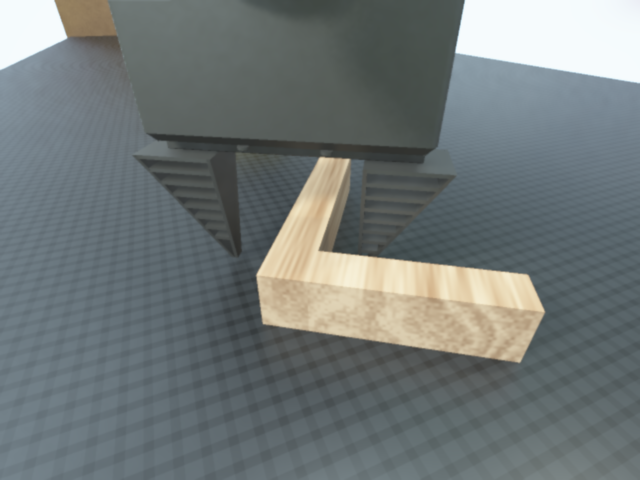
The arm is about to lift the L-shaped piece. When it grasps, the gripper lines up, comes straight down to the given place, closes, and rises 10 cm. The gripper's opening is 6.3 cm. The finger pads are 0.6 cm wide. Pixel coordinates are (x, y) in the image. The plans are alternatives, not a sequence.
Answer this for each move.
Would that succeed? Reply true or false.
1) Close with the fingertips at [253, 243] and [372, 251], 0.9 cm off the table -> true
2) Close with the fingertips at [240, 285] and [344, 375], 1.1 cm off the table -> false
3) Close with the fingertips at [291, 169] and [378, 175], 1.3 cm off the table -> true
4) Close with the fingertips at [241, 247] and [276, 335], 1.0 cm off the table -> false
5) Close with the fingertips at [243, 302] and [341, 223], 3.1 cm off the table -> false
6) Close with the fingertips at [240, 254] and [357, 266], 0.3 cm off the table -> true
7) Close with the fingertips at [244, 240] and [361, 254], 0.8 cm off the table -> true
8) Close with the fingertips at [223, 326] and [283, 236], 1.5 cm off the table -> false
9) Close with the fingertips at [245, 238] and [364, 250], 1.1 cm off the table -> true
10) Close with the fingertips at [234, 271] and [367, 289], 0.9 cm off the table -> false
